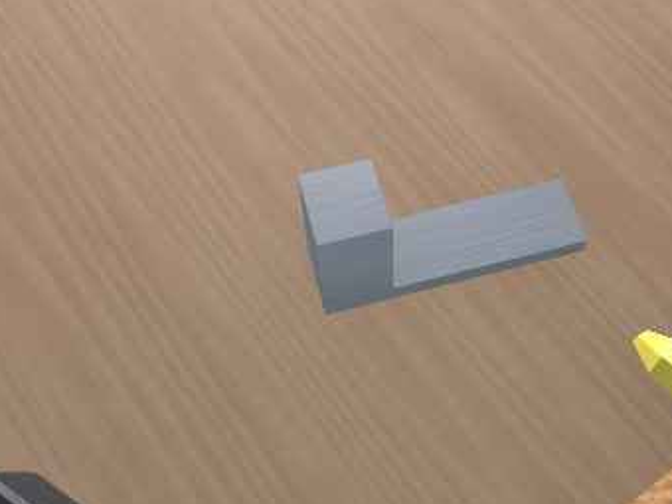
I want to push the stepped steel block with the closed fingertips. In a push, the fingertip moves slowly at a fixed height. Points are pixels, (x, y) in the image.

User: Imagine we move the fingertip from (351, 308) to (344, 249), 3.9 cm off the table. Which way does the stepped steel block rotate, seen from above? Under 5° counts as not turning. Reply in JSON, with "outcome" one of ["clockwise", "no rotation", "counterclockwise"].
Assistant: {"outcome": "clockwise"}

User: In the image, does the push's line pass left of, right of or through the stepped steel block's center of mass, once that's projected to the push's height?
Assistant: Left of it

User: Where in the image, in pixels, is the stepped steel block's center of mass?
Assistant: (389, 238)

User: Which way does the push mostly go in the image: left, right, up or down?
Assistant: up
